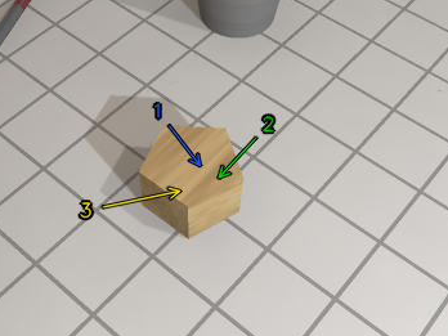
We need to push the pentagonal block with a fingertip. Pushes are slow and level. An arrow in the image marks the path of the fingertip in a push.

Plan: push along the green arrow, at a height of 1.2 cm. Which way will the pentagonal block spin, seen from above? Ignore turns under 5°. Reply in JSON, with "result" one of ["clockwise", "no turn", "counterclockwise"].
{"result": "clockwise"}
